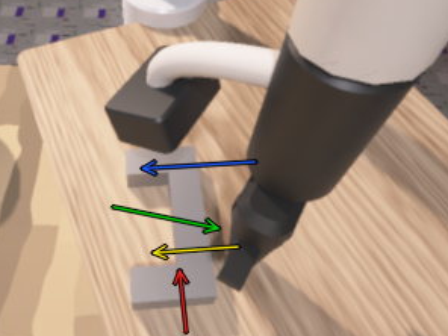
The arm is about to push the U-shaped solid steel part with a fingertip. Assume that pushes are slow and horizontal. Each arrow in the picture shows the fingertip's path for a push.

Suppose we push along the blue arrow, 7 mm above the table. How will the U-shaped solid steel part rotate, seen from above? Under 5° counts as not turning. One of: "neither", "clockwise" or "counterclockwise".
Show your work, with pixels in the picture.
The push goes from (255, 161) to (142, 168).
In the picture, it goes mostly left.
The center of mass is at (174, 220).
The push's line passes above the center of mass.
Pushing left, above the center of mass, turns it counterclockwise.
Answer: counterclockwise
